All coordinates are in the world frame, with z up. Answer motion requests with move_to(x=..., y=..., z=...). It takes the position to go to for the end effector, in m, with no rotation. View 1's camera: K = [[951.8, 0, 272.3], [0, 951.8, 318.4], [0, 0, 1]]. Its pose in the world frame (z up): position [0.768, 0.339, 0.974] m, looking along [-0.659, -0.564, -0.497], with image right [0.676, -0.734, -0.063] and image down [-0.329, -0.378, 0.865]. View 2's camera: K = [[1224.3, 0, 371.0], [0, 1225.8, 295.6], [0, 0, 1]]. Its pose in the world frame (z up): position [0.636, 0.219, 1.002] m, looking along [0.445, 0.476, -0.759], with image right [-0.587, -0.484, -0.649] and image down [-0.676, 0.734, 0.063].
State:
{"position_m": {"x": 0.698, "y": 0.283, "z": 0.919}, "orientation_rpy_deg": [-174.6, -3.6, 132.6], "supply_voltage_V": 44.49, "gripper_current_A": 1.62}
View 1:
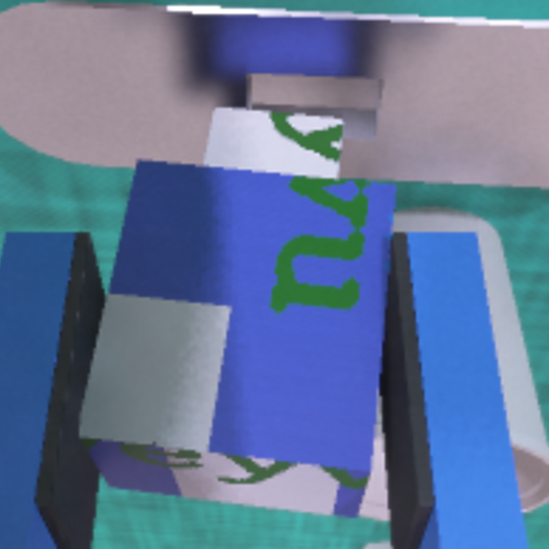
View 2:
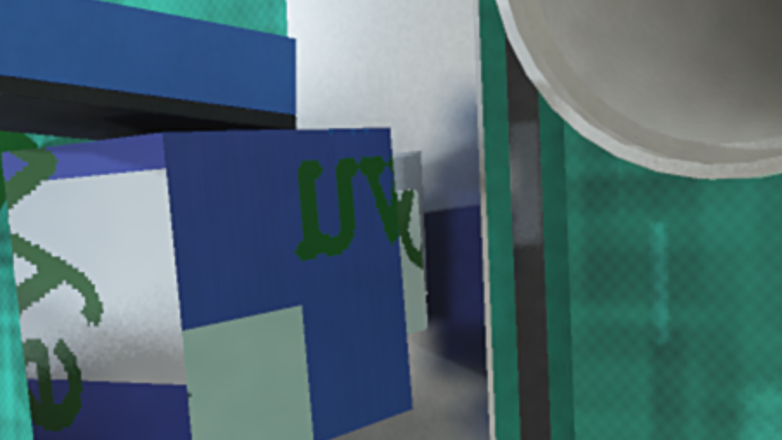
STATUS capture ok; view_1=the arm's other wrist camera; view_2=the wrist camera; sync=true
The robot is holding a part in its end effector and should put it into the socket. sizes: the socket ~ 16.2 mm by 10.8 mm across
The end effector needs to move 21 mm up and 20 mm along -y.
move_to(x=0.698, y=0.263, z=0.940)

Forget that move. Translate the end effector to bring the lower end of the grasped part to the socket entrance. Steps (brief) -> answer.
Now at {"x": 0.698, "y": 0.283, "z": 0.919}
Move by {"x": 0.004, "y": -0.001, "z": -0.003}
x: 0.698 + 0.004 = 0.702
y: 0.283 - 0.001 = 0.282
z: 0.919 - 0.003 = 0.916
=> move_to(x=0.702, y=0.282, z=0.916)
